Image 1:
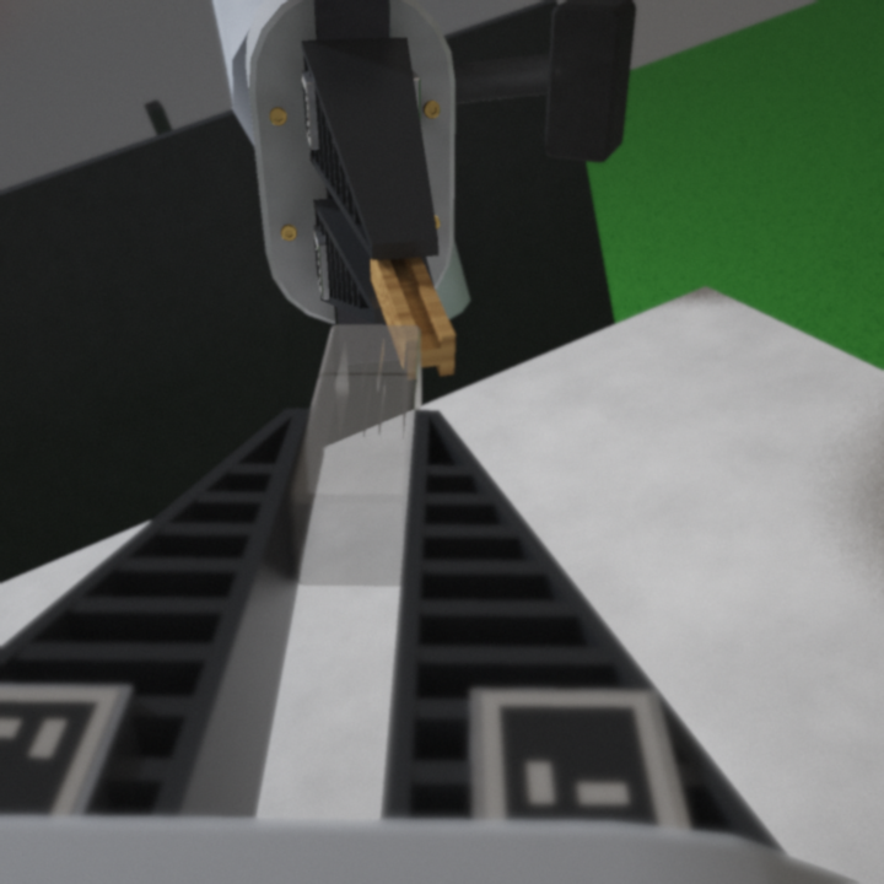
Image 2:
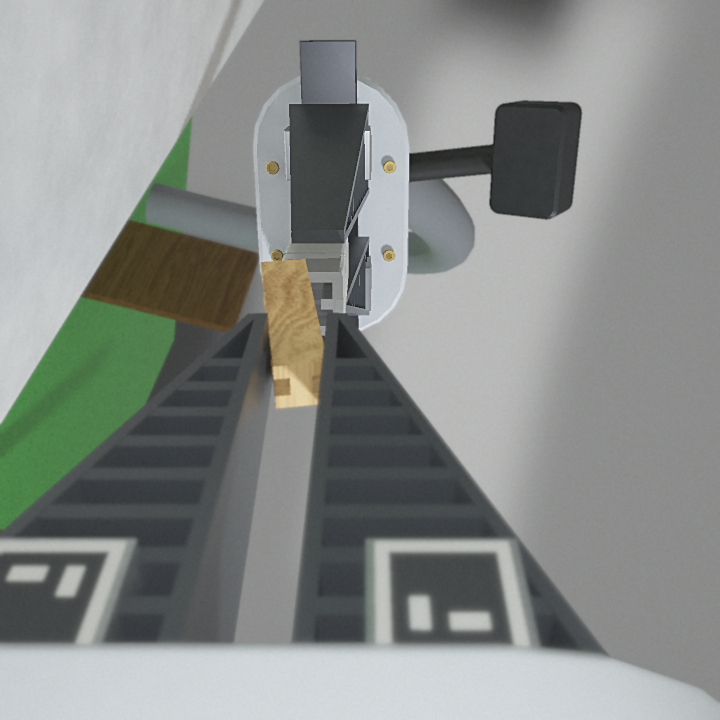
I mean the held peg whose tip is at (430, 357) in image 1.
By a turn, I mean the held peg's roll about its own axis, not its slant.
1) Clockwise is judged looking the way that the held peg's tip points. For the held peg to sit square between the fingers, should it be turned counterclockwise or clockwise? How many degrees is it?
Counterclockwise, 1°

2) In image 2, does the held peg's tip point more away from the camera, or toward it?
Away
